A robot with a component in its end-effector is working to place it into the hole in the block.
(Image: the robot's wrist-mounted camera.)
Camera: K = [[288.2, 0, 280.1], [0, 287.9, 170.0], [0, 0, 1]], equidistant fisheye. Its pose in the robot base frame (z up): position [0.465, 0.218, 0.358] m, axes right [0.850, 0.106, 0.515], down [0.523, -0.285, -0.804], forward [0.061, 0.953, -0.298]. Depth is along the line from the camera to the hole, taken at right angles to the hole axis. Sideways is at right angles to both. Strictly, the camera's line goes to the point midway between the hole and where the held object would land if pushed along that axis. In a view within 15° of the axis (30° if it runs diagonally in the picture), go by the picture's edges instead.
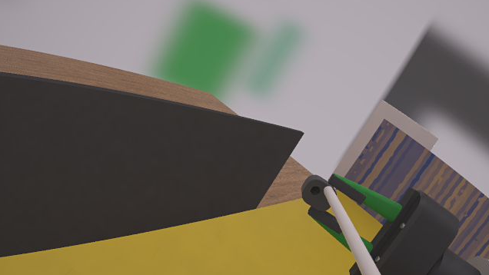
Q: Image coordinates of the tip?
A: (328, 190)
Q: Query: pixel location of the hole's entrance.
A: (315, 190)
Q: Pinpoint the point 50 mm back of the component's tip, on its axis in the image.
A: (342, 217)
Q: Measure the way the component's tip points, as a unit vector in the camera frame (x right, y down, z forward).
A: [-0.02, -0.26, 0.96]
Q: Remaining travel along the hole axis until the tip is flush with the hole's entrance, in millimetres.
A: Unclear when looking along the axis: about 0 to 20 mm. A look from the side would settle it.
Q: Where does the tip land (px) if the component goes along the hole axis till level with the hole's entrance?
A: (327, 190)
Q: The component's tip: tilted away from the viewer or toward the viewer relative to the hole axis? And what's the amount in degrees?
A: Toward, 6°
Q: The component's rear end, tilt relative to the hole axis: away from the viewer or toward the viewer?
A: Away
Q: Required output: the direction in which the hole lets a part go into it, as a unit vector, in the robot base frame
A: [0.00, 0.99, -0.14]
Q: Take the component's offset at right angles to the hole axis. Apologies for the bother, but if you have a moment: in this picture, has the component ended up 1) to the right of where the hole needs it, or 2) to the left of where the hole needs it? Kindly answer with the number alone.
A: 1
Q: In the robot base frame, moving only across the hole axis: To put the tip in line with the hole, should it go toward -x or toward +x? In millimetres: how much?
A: -x, 8.0 mm
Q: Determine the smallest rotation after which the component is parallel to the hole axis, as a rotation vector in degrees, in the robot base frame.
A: [-3, -1, -5]
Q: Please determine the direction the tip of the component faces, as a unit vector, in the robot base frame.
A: [-0.10, 0.99, -0.08]
